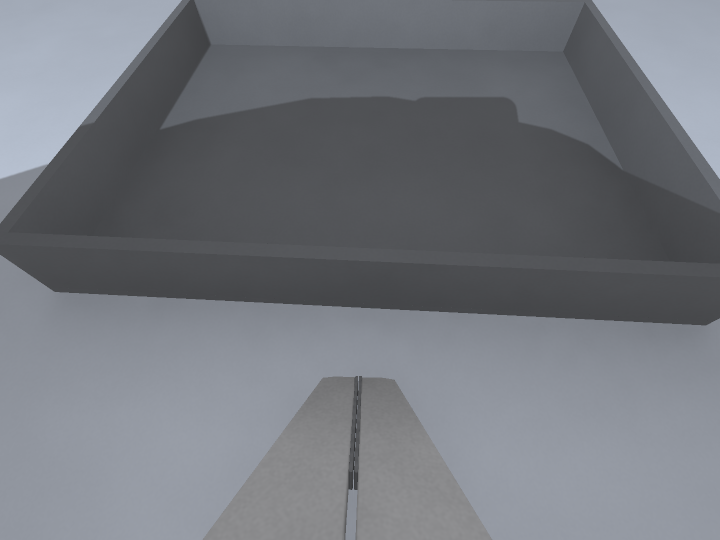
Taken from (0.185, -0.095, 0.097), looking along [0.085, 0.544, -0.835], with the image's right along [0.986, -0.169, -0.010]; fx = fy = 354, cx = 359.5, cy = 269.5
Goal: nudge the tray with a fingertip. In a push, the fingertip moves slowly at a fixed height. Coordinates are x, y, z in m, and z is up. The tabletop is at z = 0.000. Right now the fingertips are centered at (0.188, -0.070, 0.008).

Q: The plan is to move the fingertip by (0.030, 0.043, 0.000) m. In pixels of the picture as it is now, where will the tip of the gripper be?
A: (427, 234)

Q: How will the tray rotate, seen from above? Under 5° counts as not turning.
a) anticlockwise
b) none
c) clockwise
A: a
